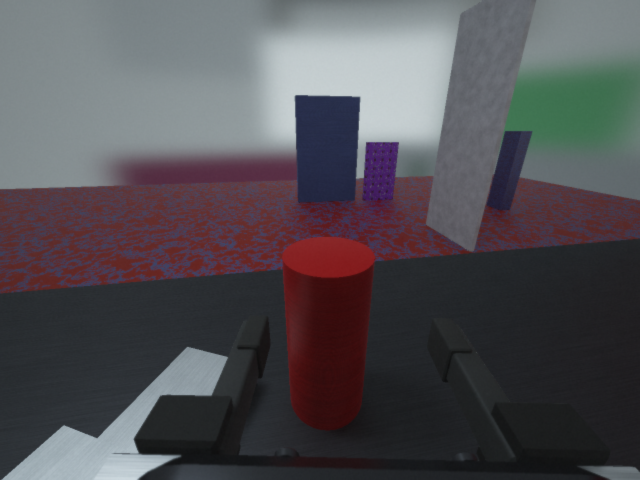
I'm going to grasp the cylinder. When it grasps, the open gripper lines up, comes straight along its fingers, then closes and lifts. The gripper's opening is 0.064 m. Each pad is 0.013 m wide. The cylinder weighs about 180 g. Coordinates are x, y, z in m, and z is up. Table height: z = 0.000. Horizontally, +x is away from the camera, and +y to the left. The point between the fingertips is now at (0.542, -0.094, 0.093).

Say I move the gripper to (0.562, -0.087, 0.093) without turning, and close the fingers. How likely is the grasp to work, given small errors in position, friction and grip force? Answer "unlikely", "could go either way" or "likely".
unlikely

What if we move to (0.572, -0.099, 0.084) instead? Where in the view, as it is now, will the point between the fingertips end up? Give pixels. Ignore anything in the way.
(350, 304)

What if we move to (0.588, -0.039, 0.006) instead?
(255, 384)

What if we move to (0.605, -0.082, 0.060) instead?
(318, 303)

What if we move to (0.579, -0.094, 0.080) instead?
(341, 302)
